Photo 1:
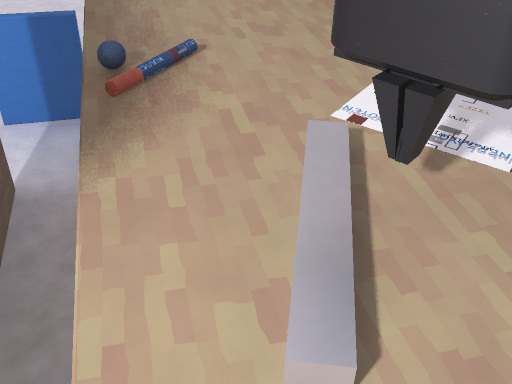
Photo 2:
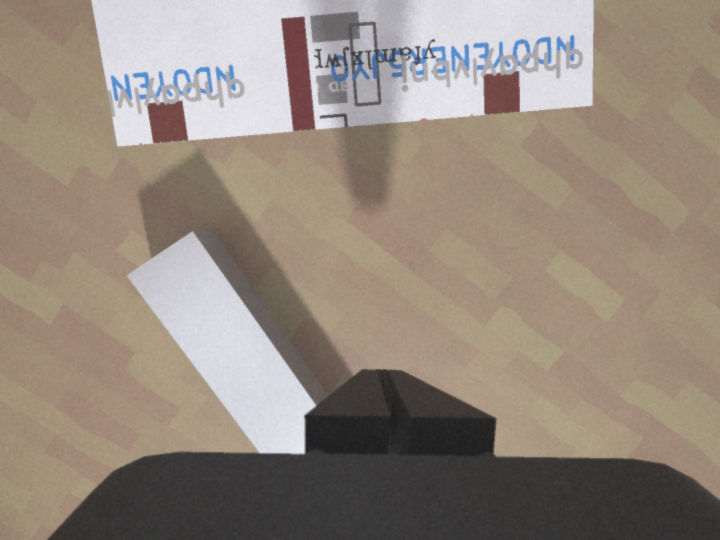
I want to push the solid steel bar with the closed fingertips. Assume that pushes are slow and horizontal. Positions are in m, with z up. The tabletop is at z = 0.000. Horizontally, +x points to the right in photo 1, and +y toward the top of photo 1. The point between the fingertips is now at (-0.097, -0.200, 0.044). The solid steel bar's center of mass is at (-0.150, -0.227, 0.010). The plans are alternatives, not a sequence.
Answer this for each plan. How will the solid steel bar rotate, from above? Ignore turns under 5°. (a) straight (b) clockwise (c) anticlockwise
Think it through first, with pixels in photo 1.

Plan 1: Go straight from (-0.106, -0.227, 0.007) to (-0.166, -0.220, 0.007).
Center of mass: (324, 220)
Path: (389, 225) to (299, 217)
Looking along the push, its line passes 0.005 m right of the center of mass.
Pushing on the right turns it counterclockwise.
Answer: c

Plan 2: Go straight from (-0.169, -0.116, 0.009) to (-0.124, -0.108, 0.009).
Center of mass: (324, 220)
Path: (287, 138) to (340, 135)
Looking along the push, its line passes 0.113 m left of the center of mass.
Pushing on the left turns it clockwise.
Answer: b

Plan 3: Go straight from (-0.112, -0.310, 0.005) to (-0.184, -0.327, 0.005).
Center of mass: (324, 220)
Path: (408, 323) to (277, 346)
Looking along the push, its line passes 0.089 m left of the center of mass.
Pushing on the left turns it clockwise.
Answer: b

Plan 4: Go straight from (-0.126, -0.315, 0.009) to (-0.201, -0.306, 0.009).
Center of mass: (324, 220)
Path: (385, 325) to (246, 310)
Looking along the push, its line passes 0.084 m left of the center of mass.
Pushing on the left turns it clockwise.
Answer: b

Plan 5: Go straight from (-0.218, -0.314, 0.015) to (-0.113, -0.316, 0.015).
Center of mass: (324, 220)
Path: (213, 313) to (412, 319)
Looking along the push, its line passes 0.088 m right of the center of mass.
Pushing on the right turns it counterclockwise.
Answer: c
